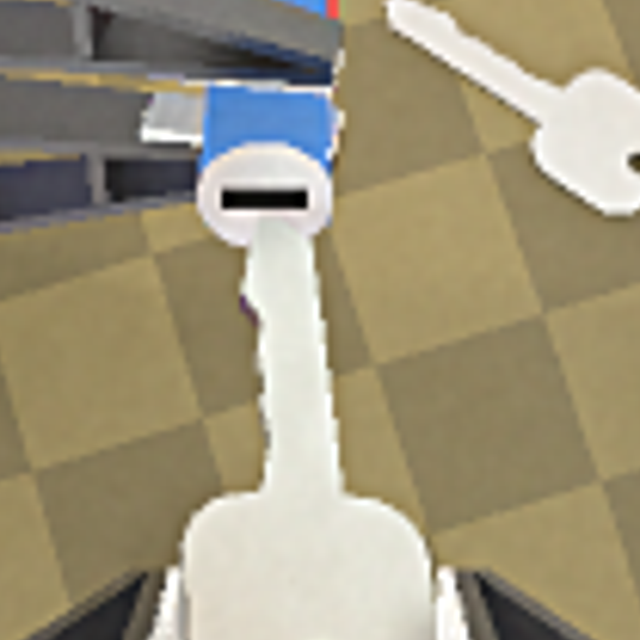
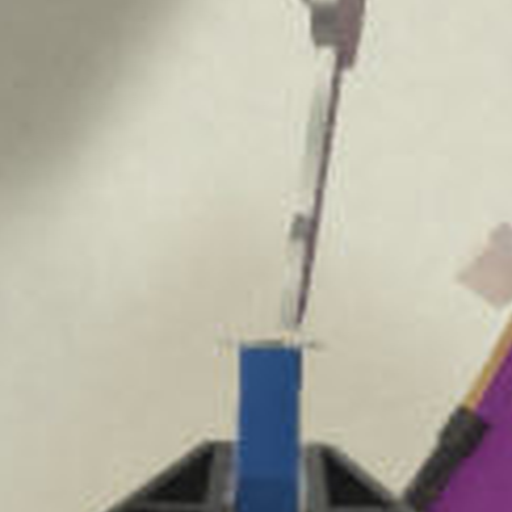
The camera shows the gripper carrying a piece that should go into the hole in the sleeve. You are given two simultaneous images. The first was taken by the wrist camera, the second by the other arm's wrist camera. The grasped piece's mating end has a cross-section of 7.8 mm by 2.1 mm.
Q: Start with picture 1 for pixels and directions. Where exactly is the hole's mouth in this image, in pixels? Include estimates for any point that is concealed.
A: (265, 197)
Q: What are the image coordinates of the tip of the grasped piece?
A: (268, 225)
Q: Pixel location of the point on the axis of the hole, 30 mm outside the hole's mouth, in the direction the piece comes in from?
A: (258, 412)
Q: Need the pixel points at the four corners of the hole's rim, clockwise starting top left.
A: (222, 187), (307, 186), (307, 208), (223, 208)
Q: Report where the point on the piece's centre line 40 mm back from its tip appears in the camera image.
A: (304, 566)
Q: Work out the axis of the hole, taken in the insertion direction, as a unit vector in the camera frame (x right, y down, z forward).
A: [0.04, -0.74, 0.67]
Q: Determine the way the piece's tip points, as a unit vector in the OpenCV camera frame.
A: [-0.06, -0.82, 0.57]
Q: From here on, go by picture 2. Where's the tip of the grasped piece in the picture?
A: (288, 328)
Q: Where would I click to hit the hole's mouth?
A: (270, 343)
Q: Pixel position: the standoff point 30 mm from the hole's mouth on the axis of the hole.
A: (276, 90)
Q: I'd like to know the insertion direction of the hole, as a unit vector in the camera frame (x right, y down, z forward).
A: [-0.02, 0.99, 0.10]
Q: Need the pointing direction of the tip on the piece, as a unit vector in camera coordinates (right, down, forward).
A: [-0.16, 0.99, 0.01]
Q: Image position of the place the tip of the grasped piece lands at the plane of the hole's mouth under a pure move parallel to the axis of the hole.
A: (288, 344)
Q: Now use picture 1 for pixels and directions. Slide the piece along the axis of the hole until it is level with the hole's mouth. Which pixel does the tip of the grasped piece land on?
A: (268, 213)
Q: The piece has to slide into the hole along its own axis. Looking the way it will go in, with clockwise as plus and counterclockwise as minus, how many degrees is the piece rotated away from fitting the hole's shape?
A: +11°
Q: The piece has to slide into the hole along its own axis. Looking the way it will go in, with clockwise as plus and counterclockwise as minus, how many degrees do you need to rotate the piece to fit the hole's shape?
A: -11°
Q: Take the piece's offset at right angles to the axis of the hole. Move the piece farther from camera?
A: No
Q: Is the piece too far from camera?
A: Yes
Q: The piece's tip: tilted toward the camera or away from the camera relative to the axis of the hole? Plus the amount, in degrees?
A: toward, 8°
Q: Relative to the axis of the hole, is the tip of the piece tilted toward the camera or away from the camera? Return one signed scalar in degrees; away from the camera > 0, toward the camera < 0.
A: -8
